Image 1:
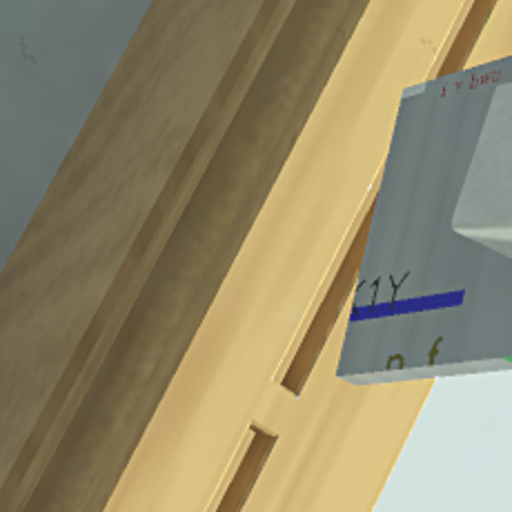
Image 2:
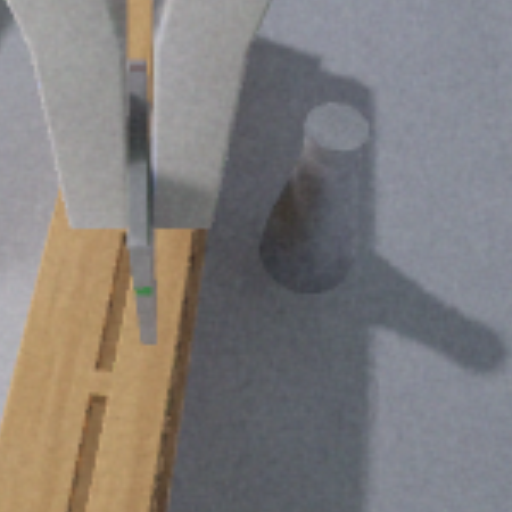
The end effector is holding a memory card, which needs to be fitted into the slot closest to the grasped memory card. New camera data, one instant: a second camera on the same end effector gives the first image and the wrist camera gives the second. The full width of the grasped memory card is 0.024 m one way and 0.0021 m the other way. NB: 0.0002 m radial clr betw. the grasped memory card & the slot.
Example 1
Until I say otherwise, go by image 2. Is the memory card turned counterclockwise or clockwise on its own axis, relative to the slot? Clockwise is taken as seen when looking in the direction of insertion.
counterclockwise
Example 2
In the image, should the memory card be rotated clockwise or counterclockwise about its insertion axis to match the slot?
clockwise
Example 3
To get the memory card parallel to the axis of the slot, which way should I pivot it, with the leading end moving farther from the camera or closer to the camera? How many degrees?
10 degrees closer
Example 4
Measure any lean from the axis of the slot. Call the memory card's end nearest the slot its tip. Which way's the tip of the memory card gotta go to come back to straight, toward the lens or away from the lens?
Toward
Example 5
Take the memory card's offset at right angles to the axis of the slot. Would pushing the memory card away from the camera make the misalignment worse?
No
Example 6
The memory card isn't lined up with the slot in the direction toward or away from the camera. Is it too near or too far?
Too near
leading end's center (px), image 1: (378, 234)
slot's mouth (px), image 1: (350, 257)
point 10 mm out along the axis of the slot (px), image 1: (418, 261)
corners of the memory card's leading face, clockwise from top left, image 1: (401, 89), (421, 100), (354, 386), (333, 376)
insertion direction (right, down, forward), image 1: [-0.50, -0.01, 0.87]
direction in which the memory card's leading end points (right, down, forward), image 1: [-0.58, 0.13, 0.80]
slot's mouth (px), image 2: (118, 298)
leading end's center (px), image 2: (148, 263)
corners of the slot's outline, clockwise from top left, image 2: (123, 232), (139, 233), (113, 371), (96, 368)
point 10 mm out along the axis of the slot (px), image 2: (117, 261)
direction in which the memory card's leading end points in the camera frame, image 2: [0.07, 0.40, 0.91]
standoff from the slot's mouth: 10.2 mm
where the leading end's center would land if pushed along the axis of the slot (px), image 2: (148, 301)
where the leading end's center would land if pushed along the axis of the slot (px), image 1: (310, 232)
